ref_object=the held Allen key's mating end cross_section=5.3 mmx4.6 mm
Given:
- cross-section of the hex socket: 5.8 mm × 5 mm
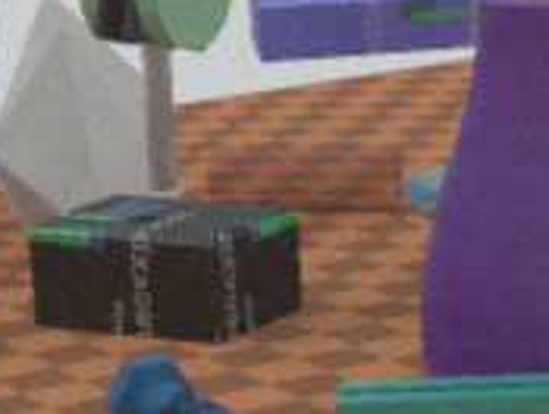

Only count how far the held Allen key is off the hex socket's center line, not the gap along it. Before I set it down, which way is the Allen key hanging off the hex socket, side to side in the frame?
Right
